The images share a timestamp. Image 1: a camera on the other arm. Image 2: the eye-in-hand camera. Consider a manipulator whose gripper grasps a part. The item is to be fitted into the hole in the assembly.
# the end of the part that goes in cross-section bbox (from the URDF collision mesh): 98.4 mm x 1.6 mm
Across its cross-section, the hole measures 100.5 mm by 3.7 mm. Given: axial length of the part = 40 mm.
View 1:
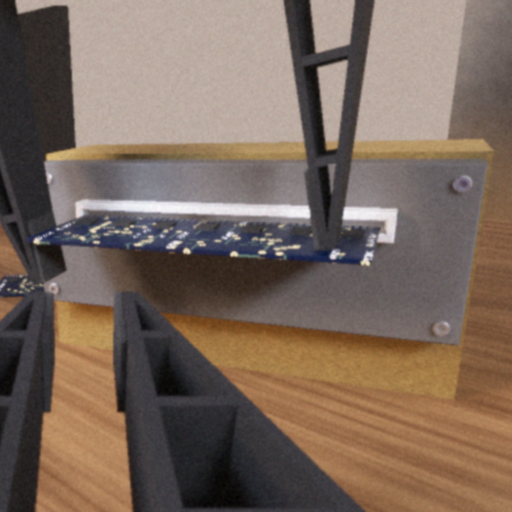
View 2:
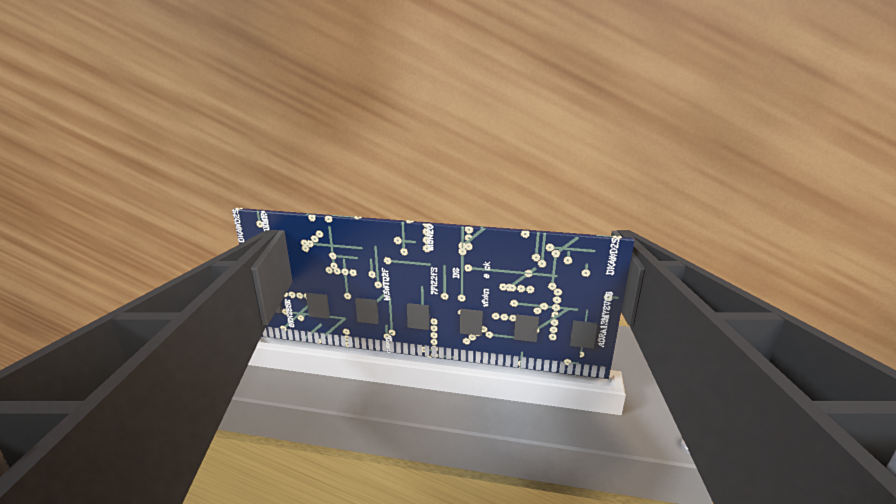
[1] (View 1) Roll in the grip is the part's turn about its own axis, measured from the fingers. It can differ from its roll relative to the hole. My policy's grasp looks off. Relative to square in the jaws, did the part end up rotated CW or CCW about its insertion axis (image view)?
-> CW

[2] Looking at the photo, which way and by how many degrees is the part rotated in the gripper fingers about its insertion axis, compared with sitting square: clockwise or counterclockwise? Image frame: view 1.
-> clockwise, 11°
